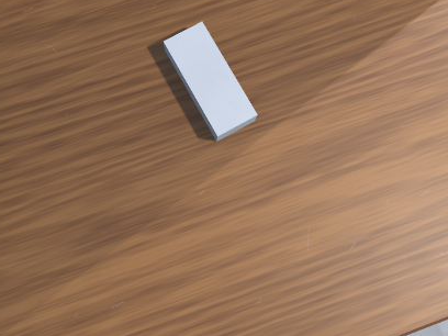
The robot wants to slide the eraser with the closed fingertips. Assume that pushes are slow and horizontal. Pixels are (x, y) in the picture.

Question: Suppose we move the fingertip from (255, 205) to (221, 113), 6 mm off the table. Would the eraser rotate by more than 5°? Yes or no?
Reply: No
